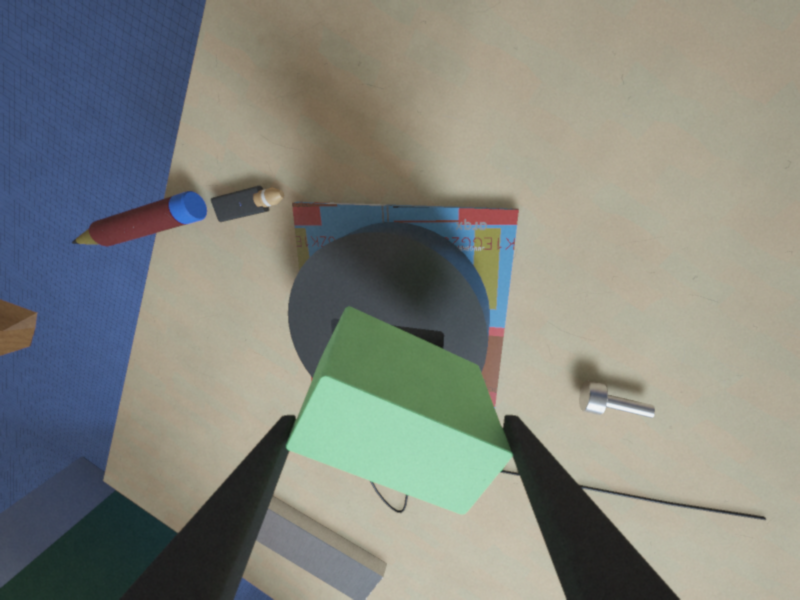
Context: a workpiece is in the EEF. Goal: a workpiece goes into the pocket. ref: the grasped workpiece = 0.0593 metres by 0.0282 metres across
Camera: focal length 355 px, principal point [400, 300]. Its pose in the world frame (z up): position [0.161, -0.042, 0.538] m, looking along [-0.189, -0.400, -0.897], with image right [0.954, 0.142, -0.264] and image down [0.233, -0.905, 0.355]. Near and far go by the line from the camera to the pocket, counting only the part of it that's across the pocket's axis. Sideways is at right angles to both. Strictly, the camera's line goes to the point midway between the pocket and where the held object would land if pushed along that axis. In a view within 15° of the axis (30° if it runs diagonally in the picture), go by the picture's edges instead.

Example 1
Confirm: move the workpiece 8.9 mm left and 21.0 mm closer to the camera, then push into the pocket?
No. That move goes the wrong way. Tilt the workpiece's tail end 13.7 deg left and 6.9 deg farther from the camera, pivoting on its leading end. Twist it 27.0 deg counterclockwise, as seen from its tail end. Shift the workpiece 8.9 mm left and 21.0 mm farther from the camera. Then slide it straight in.

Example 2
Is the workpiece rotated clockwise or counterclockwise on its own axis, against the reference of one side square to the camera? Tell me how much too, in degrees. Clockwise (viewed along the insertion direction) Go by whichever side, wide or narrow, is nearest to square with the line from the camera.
27.0 deg clockwise

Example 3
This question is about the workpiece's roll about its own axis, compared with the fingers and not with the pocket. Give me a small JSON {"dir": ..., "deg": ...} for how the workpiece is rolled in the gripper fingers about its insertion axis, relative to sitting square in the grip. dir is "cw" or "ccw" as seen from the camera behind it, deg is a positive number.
{"dir": "cw", "deg": 27.0}

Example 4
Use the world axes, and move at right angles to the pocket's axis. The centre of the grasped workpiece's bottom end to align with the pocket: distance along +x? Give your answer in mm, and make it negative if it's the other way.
-14.9

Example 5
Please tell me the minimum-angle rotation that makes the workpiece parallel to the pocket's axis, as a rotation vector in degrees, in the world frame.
[2, -15, 0]

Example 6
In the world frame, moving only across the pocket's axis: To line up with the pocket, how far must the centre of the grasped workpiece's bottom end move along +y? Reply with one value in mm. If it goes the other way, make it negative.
-17.3

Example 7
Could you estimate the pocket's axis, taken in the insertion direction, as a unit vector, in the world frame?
[0.00, 0.00, -1.00]

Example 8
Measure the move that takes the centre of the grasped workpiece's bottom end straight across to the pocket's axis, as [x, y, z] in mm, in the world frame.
[-14.9, -17.3, 0.0]
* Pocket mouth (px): [385, 349]
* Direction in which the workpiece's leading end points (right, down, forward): [0.00, -0.37, 0.93]
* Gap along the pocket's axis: 34.7 mm
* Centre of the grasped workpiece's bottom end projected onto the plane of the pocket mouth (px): [418, 327]
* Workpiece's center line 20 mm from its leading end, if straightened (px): [385, 393]
